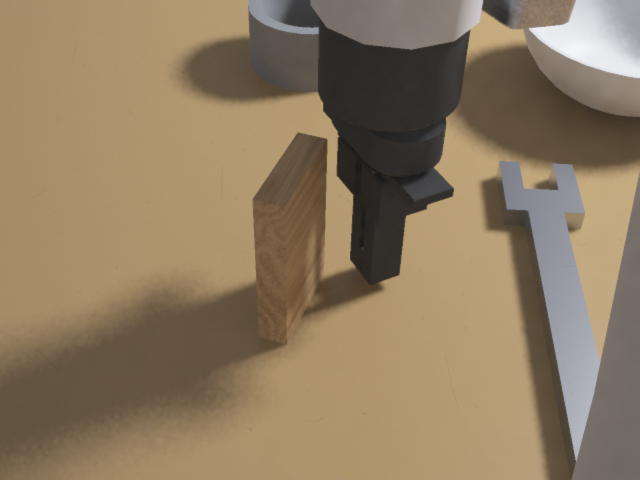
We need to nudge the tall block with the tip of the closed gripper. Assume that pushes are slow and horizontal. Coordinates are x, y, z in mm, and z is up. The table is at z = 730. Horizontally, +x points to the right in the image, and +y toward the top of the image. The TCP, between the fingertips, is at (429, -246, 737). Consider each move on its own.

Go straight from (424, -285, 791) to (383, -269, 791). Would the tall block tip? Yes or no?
Yes

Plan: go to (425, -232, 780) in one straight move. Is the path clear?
Yes
